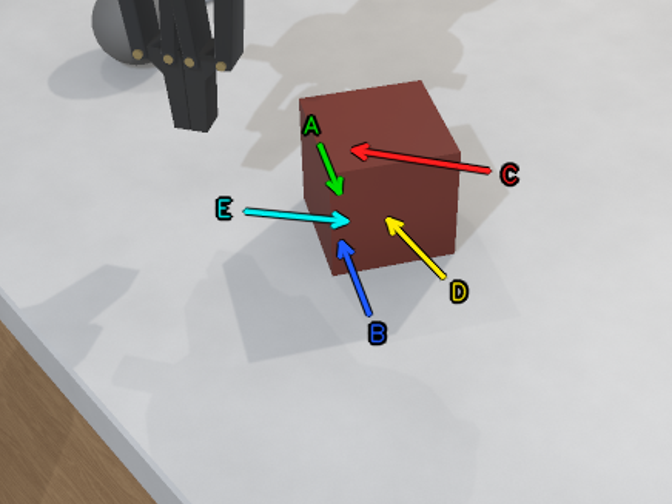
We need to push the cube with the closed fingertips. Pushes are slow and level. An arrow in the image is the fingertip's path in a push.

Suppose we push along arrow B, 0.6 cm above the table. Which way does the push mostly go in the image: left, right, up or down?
up

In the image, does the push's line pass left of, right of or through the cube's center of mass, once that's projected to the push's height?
Left of it

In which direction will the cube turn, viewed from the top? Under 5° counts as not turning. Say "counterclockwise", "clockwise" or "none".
clockwise
